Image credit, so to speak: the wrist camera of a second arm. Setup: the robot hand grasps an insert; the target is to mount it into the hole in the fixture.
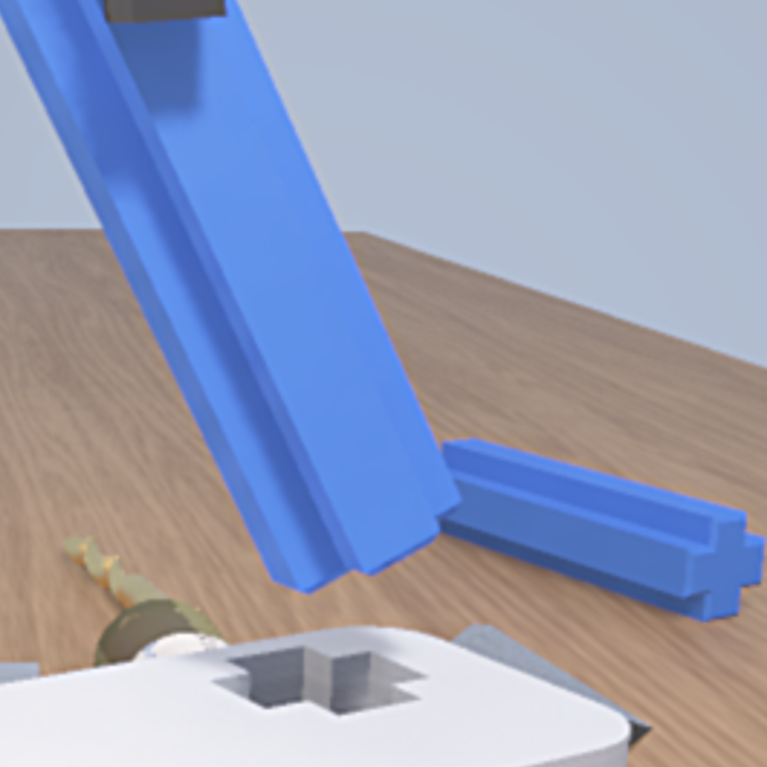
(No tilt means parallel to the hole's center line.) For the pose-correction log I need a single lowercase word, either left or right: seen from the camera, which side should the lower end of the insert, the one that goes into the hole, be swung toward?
left
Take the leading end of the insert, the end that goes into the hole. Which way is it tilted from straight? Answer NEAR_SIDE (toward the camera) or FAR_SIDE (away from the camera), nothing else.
FAR_SIDE
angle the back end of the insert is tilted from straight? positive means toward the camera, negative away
+3°
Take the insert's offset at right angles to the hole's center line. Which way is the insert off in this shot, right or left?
It's off to the right.
